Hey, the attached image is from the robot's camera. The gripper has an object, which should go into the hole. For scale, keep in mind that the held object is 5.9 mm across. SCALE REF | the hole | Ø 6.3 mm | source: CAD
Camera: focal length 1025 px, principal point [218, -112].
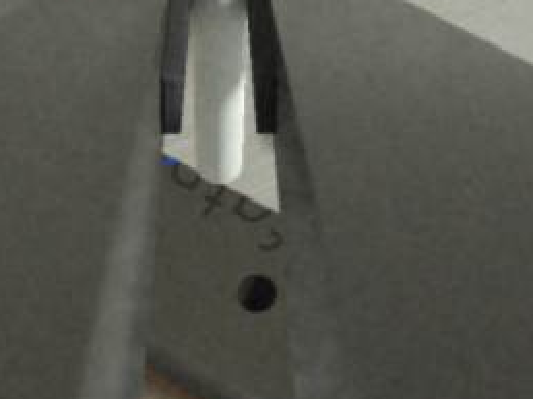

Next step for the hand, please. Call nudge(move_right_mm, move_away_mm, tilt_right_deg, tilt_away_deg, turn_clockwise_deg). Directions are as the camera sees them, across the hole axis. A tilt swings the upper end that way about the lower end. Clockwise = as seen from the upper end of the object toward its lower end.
nudge(3.3, 4.2, -3, 6, 0)
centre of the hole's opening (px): [255, 292]
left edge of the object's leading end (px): [195, 164]
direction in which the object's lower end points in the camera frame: [0.00, 0.67, 0.74]
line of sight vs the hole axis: 27°
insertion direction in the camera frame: [0.07, 0.74, 0.66]
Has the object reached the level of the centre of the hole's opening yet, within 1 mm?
no
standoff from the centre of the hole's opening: 43.4 mm
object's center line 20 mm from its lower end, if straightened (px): [206, 64]
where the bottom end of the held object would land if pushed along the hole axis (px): [237, 320]
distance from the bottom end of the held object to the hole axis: 5.3 mm
